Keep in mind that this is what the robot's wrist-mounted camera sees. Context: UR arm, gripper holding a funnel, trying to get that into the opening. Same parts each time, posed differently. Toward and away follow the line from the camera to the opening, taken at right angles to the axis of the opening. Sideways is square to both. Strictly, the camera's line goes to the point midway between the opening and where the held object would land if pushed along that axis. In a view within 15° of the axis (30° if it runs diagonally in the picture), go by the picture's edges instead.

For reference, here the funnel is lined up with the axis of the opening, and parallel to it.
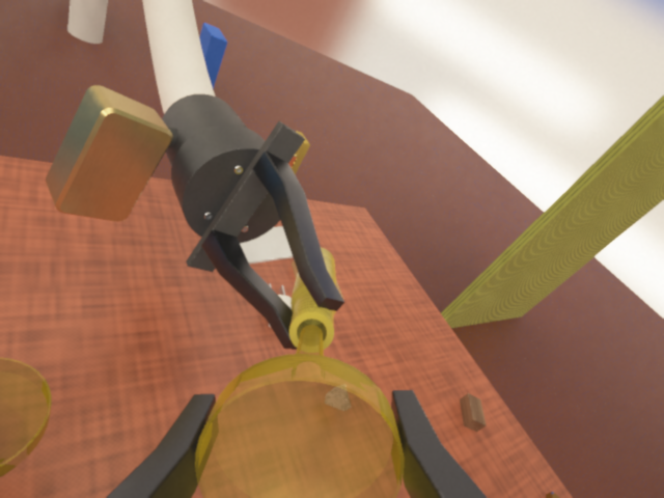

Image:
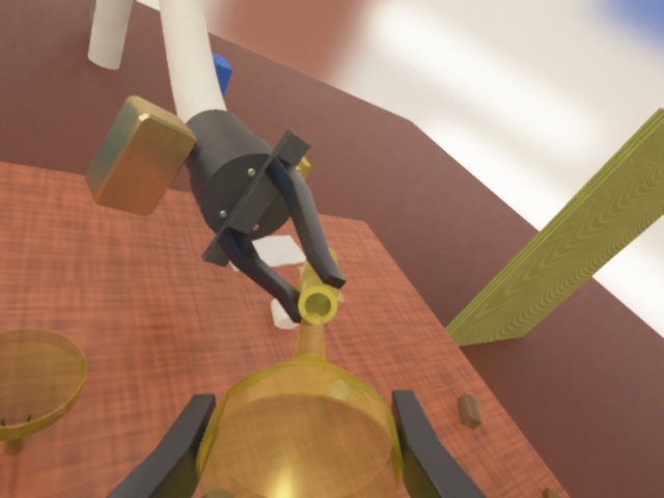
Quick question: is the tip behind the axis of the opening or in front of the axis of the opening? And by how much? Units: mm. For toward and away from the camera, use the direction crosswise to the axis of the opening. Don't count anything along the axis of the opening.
in front, 1.4 mm

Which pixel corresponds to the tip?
(312, 322)

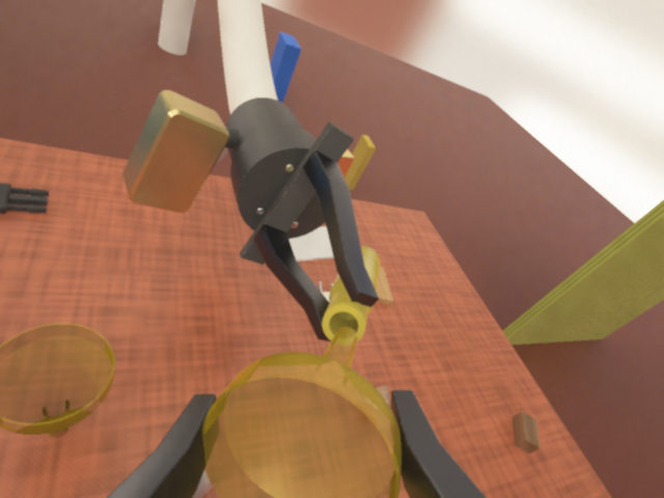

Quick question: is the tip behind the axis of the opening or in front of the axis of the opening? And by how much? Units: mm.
behind, 1.0 mm

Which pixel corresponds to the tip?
(346, 336)

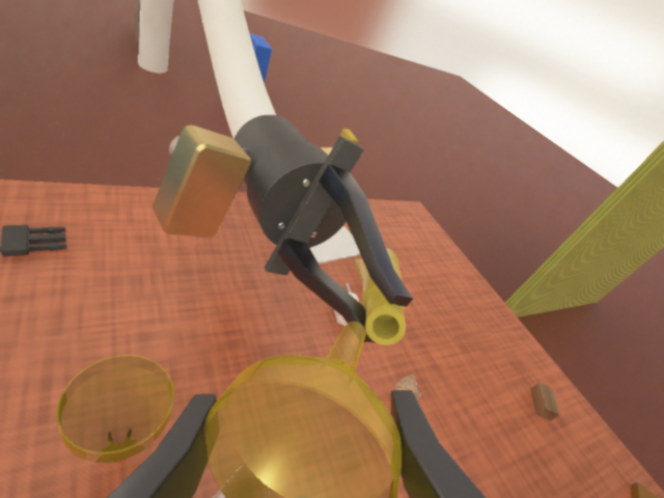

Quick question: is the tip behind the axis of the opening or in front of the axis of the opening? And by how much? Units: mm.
in front, 8.8 mm

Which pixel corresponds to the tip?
(354, 331)

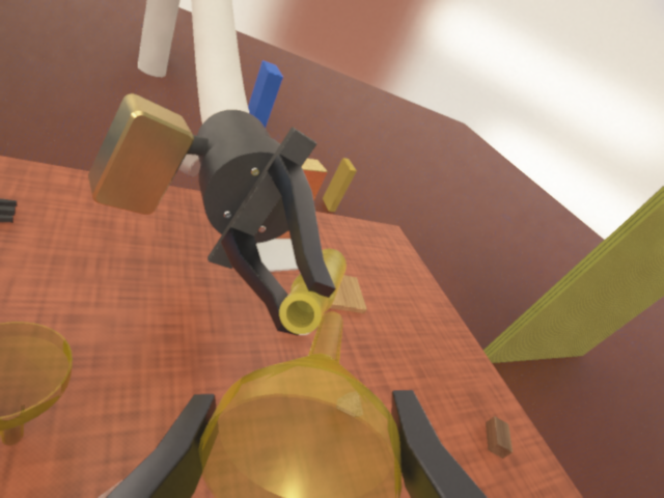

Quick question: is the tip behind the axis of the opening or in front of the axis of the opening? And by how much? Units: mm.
in front, 7.1 mm

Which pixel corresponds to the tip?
(332, 321)

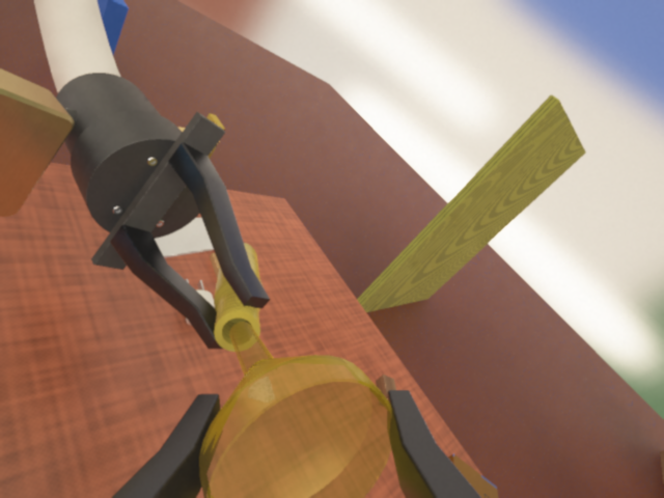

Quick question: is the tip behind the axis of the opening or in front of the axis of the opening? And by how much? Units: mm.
in front, 3.9 mm

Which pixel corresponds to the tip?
(241, 332)

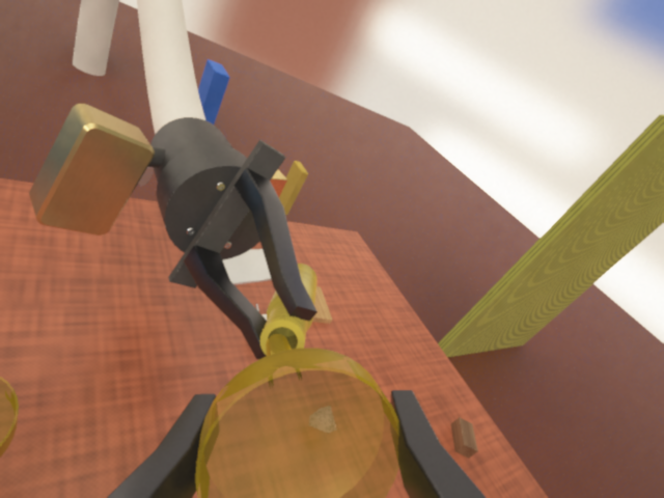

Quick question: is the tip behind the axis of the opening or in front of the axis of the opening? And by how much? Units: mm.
behind, 0.7 mm

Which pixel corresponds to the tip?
(277, 344)
